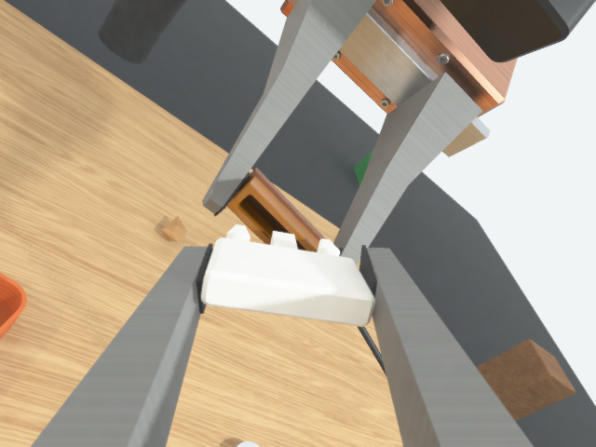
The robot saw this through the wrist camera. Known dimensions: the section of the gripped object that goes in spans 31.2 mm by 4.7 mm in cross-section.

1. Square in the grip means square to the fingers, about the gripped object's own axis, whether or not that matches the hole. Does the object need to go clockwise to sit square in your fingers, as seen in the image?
No
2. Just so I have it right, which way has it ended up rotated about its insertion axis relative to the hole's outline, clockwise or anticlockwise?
Anticlockwise
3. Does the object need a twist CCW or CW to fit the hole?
It needs a 35.3° twist CW.
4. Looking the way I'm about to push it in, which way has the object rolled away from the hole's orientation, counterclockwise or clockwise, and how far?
Counterclockwise, 35.3°.
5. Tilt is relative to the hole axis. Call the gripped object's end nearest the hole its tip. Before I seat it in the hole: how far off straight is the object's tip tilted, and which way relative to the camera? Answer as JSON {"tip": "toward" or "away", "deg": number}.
{"tip": "toward", "deg": 3.4}
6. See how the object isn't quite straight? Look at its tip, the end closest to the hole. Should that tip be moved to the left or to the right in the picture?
Right
